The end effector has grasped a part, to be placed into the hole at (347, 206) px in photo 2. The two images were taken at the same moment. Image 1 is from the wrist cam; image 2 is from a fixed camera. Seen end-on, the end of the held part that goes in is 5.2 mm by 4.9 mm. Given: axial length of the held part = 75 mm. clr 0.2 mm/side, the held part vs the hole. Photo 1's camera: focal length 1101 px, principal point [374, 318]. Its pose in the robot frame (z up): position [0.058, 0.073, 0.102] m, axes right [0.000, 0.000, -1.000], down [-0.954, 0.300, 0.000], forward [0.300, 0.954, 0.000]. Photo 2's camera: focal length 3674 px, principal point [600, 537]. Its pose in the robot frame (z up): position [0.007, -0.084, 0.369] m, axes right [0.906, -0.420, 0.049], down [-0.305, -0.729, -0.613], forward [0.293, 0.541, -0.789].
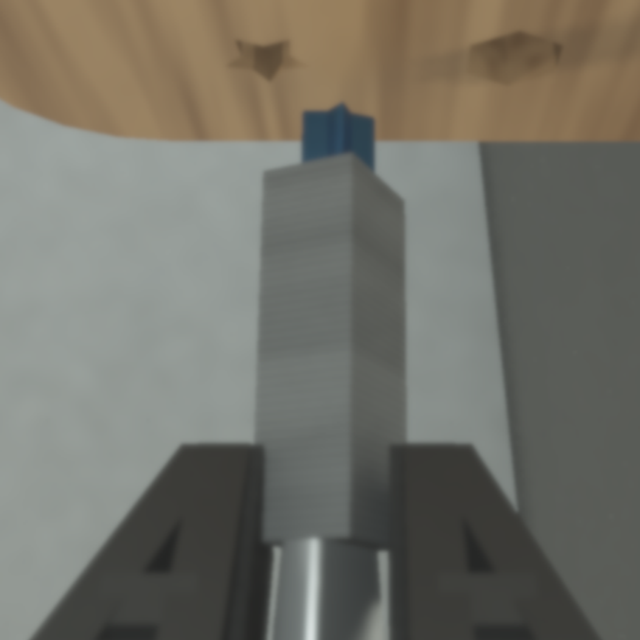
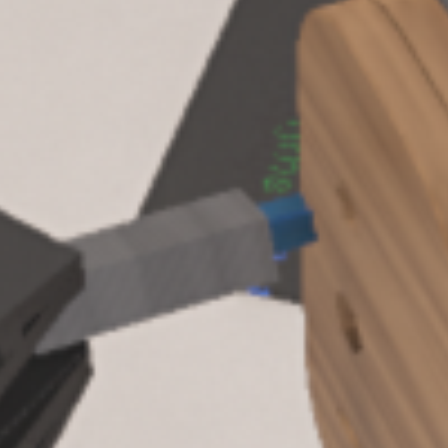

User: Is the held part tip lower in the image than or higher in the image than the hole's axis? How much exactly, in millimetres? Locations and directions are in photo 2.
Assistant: 0 mm
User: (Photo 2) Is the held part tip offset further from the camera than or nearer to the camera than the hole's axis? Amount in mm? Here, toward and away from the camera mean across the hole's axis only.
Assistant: Further, 6 mm
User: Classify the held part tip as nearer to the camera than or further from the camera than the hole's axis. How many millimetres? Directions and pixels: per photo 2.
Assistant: Further, 6 mm
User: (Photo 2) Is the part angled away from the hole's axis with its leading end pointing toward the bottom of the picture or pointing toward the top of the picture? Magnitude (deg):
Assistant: 0°
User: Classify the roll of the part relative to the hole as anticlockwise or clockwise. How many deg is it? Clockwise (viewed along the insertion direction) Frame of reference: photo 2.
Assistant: Anticlockwise, 25°
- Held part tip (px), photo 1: [336, 118]
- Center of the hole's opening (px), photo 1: [266, 59]
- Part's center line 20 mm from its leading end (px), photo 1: [333, 393]
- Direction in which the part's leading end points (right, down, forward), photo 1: [0.00, -0.95, 0.30]
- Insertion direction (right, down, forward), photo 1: [0.00, -0.95, 0.30]
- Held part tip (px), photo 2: [309, 219]
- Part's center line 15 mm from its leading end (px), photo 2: [163, 262]
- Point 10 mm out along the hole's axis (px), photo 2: [250, 235]
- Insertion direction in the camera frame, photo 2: [0.91, -0.30, 0.29]
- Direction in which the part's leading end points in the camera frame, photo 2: [0.91, -0.30, 0.29]
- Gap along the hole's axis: 2 mm
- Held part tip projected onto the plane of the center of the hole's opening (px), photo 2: [332, 212]
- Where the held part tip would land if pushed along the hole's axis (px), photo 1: [337, 88]
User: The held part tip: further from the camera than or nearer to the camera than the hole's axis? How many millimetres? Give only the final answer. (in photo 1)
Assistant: Further, 4 mm
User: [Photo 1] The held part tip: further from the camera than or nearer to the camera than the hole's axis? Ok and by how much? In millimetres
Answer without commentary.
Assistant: Further, 4 mm
